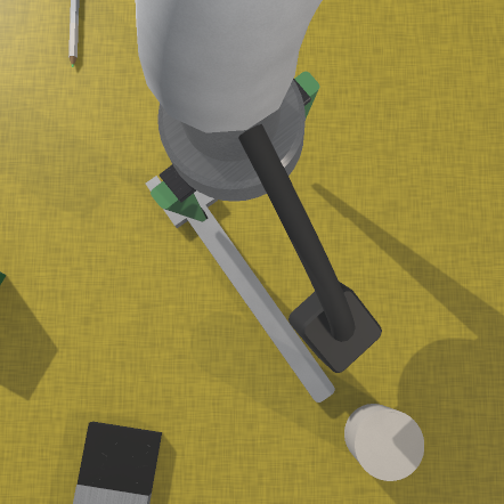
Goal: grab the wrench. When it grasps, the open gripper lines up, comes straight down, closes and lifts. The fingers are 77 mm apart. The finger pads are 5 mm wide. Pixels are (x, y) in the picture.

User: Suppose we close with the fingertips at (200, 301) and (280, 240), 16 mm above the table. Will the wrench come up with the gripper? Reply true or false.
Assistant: false
